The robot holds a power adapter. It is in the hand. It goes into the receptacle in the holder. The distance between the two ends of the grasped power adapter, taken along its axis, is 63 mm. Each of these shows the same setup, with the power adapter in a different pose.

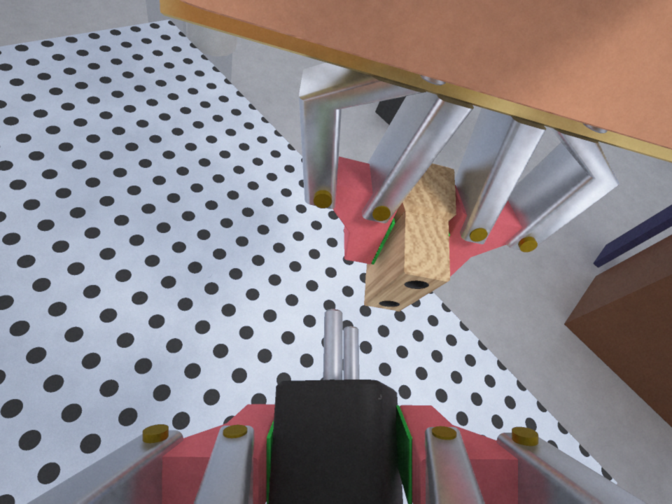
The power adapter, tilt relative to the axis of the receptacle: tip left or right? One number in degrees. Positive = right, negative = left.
-5

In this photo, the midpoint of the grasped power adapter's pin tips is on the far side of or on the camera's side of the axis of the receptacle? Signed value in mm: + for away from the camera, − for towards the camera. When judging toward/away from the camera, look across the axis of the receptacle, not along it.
-5.2

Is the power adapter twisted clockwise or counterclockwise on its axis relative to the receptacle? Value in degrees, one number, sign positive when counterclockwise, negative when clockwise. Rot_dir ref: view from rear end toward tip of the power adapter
29

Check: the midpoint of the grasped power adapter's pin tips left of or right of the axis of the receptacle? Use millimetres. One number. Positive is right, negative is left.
-15.5

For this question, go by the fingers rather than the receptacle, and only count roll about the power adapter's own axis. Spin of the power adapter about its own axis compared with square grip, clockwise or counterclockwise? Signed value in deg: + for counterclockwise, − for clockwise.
14

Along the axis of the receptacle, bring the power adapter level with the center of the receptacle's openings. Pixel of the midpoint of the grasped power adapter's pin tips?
[346, 285]

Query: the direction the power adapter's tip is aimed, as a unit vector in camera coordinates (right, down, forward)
[0.01, -0.92, 0.40]

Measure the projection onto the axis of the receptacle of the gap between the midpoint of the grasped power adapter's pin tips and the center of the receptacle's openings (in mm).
9.7

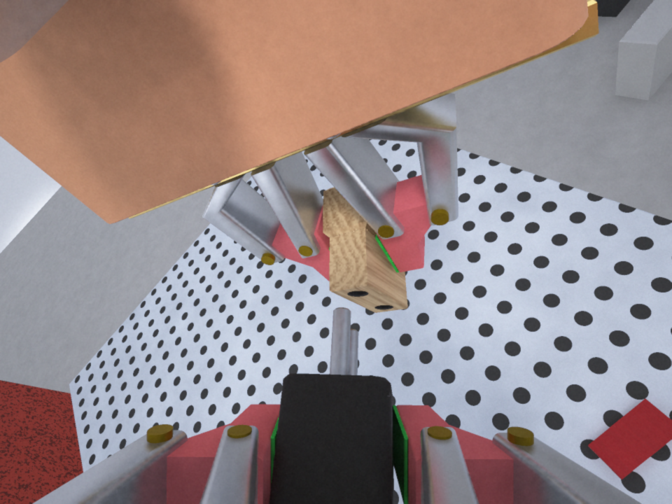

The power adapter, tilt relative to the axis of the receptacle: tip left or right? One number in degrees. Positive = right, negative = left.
3

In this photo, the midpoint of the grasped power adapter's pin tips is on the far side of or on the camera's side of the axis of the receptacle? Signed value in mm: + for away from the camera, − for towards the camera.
-16.8

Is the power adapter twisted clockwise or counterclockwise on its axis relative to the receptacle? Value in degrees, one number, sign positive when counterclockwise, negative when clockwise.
-22

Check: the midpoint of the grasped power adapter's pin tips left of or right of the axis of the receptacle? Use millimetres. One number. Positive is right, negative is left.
-7.3

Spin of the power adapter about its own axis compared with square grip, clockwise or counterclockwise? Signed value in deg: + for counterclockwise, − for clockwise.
8

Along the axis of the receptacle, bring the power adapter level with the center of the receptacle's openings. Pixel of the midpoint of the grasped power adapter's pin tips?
[346, 285]

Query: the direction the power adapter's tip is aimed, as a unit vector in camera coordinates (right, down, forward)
[0.05, -0.89, 0.45]

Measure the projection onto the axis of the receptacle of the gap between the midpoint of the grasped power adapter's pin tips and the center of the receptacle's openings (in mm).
9.8

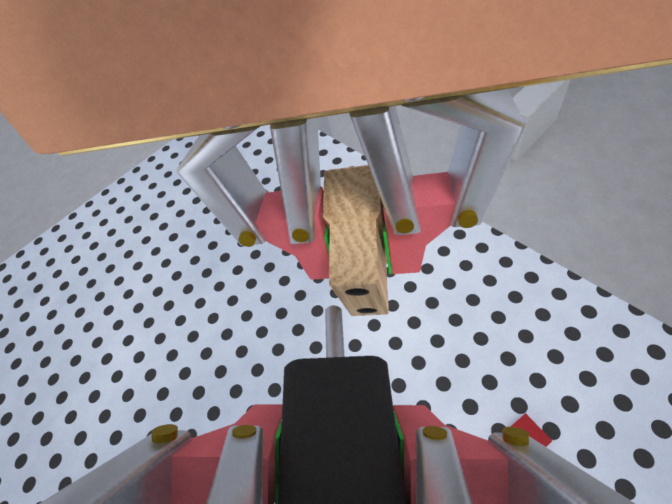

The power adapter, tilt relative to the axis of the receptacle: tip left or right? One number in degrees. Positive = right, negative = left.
-3

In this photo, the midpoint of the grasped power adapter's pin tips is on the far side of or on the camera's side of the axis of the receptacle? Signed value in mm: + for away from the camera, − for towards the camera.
1.8

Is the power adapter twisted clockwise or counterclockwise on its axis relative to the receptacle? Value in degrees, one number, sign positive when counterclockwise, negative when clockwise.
-11

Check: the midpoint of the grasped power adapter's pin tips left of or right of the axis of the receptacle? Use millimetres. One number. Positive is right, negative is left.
-8.1

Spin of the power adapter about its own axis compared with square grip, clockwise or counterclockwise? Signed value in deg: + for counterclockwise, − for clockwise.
0

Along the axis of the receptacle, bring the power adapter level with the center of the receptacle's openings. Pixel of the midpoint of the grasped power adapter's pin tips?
[334, 304]

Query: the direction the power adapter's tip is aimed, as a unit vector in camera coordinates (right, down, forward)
[-0.04, -0.78, 0.63]

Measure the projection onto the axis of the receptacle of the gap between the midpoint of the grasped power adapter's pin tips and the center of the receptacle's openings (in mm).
6.4

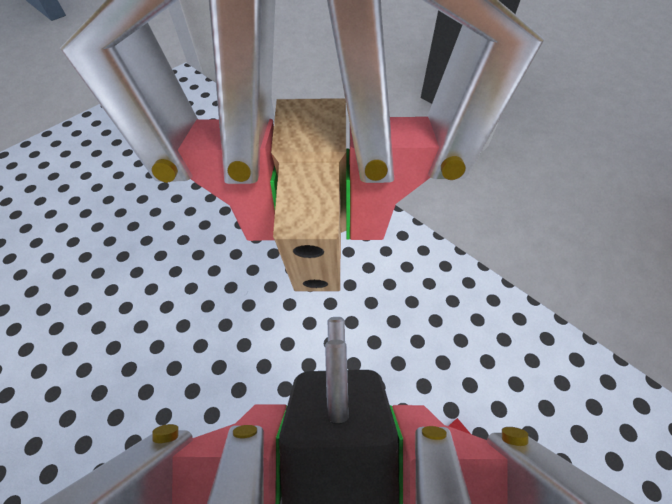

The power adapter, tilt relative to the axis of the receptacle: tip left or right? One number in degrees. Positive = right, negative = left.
-3

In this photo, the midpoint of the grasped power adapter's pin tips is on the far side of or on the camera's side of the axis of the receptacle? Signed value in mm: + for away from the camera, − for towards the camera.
6.9

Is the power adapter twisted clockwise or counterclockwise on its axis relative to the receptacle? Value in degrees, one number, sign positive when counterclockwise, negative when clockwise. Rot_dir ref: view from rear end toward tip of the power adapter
-1

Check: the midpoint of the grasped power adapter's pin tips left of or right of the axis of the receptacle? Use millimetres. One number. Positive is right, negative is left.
5.6

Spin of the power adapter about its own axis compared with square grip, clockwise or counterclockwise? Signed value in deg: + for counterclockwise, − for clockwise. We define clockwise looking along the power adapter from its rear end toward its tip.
0

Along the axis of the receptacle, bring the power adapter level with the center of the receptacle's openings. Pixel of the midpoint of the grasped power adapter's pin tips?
[336, 280]

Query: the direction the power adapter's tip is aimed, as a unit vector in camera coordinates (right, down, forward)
[-0.03, -1.00, -0.08]

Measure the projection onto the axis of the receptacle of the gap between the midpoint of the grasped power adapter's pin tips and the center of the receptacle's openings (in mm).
11.7

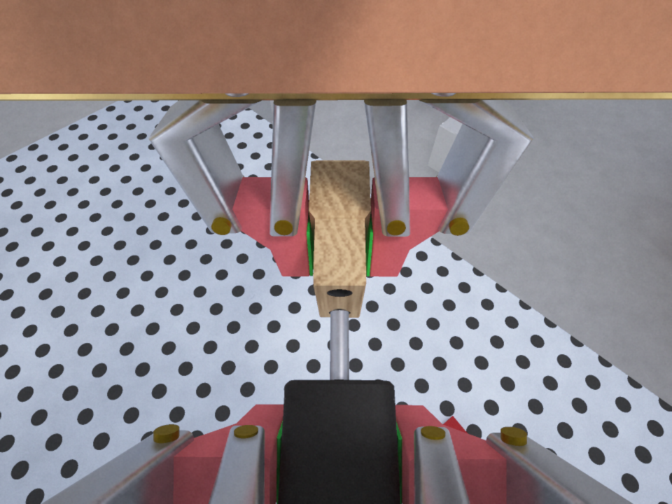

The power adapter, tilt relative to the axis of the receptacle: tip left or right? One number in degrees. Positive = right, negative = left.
0

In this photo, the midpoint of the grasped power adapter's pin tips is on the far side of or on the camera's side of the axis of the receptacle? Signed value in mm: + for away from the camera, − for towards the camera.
0.0

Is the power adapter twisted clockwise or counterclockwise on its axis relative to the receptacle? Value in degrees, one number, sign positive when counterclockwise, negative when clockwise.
0

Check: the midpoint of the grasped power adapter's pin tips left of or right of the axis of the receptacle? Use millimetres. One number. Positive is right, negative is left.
0.0

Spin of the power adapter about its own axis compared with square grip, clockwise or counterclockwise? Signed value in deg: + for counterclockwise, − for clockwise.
0

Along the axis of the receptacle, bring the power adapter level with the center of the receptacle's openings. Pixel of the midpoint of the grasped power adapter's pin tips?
[339, 303]

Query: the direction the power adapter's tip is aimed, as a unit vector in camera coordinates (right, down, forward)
[0.01, -0.92, 0.40]

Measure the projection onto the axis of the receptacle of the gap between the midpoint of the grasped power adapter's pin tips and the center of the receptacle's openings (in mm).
4.4

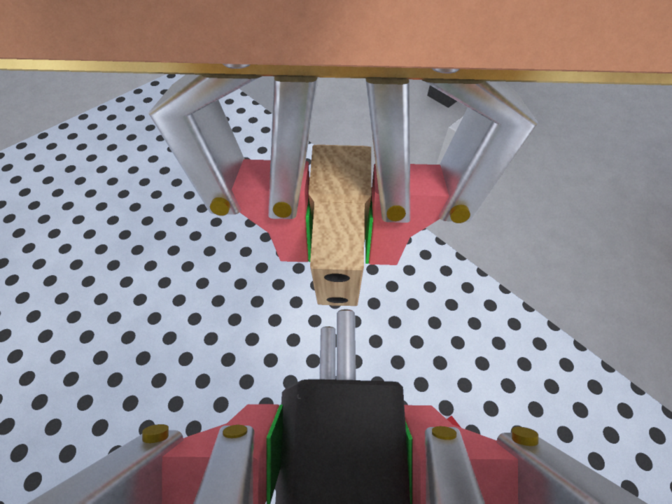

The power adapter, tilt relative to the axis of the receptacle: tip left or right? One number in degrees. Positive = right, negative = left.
-2

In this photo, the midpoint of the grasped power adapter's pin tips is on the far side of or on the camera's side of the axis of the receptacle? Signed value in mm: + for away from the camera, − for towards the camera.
2.3

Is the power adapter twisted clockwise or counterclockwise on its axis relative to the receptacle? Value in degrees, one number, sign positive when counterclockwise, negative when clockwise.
-15

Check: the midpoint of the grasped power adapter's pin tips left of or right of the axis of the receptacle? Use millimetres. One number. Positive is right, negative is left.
0.1

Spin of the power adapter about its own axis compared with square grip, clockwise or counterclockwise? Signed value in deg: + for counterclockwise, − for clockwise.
-15

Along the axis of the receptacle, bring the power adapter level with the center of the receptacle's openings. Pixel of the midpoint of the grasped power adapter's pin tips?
[337, 292]

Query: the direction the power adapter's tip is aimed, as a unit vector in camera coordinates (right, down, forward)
[0.01, -0.92, 0.40]

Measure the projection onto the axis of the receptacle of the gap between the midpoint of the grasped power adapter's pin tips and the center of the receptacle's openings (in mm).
7.5

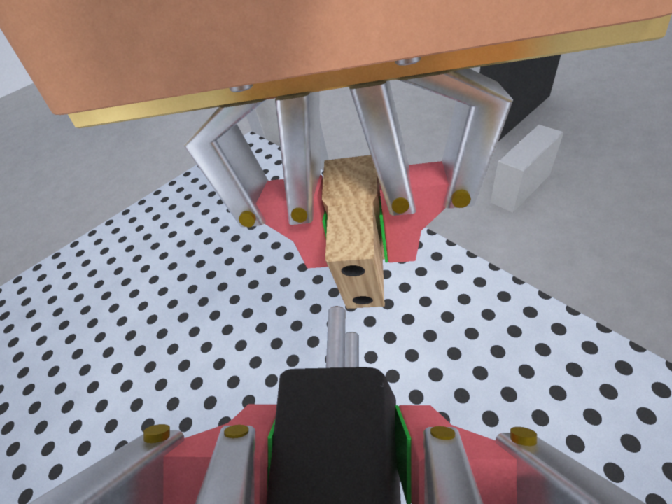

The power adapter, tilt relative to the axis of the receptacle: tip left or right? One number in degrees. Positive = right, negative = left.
0

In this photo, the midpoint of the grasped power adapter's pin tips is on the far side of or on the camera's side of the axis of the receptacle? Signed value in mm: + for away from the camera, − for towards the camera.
0.8

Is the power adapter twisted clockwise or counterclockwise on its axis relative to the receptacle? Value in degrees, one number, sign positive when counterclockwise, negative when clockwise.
2

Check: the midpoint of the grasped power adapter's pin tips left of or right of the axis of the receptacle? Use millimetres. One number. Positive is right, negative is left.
-3.6

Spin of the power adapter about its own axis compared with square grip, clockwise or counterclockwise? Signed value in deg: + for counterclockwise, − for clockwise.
13

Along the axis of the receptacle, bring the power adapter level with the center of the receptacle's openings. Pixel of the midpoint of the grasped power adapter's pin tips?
[345, 287]

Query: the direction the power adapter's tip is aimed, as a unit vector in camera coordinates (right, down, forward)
[0.03, -0.86, 0.52]

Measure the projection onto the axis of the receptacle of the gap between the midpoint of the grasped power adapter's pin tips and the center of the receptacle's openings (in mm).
10.3

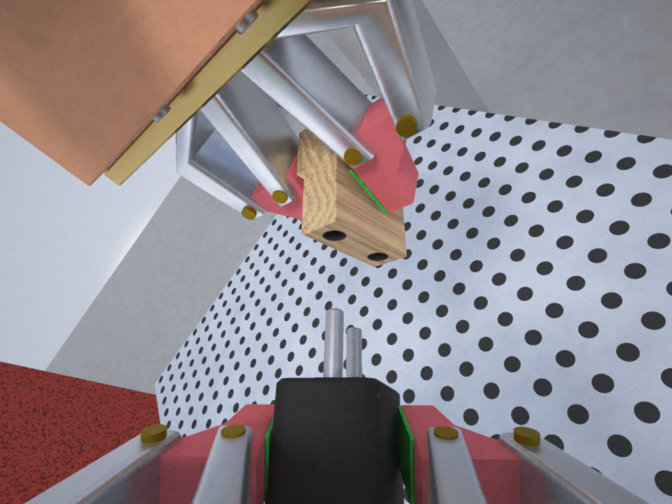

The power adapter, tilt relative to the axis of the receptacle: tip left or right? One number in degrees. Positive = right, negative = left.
1

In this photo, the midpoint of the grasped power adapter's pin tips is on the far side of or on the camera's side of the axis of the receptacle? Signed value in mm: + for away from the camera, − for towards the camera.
2.5

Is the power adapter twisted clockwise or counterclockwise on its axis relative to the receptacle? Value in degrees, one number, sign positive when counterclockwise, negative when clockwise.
-25

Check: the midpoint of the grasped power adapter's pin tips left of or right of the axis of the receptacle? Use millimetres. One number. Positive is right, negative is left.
-3.5

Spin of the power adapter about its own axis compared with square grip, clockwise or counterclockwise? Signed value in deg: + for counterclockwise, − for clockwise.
16

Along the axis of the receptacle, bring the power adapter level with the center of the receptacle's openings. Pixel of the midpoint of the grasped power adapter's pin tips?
[345, 250]

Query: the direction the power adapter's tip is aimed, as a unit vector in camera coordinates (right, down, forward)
[0.03, -0.91, 0.42]

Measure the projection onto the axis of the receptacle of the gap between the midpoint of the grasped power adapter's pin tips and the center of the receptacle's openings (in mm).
20.1
